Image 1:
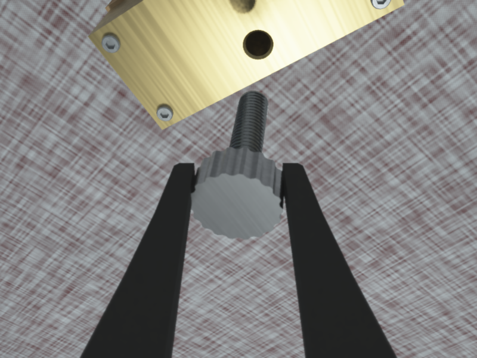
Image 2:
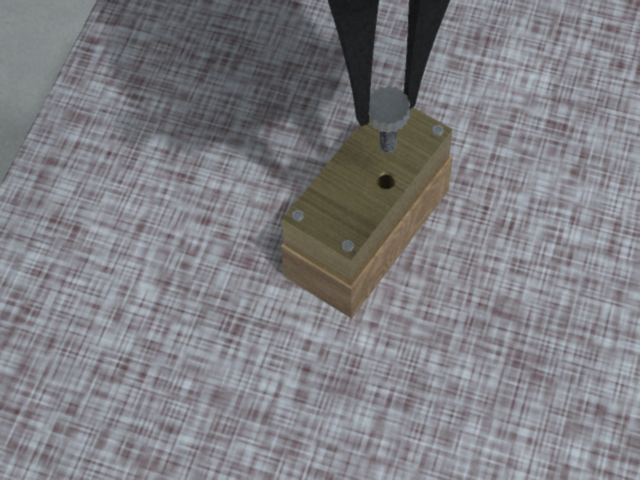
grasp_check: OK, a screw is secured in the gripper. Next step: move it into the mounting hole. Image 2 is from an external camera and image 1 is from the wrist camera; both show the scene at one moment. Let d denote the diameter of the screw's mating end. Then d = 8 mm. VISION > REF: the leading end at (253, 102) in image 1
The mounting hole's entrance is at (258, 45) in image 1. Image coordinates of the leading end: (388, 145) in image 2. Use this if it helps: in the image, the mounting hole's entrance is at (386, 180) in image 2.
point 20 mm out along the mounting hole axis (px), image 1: (257, 71)
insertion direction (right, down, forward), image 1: [0.05, -0.62, 0.79]
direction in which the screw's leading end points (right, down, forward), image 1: [0.12, -0.67, 0.73]
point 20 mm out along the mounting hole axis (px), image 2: (387, 159)
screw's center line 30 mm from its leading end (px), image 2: (388, 114)
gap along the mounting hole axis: 34.9 mm
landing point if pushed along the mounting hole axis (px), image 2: (386, 184)
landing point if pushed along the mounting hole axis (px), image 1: (256, 50)
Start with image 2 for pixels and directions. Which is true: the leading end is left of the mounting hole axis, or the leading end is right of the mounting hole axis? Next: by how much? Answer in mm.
right, 0.4 mm
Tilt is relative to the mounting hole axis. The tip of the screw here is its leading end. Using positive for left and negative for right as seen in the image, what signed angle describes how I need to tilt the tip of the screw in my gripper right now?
2°
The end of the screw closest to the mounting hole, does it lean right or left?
It leans right.
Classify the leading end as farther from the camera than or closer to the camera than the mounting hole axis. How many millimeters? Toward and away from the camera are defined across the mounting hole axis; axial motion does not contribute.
closer, 1.9 mm
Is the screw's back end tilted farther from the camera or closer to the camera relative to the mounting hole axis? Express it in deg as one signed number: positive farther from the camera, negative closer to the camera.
-6
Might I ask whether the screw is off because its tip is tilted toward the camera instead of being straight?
No
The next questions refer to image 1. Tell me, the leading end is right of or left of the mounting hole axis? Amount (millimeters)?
left, 0.5 mm
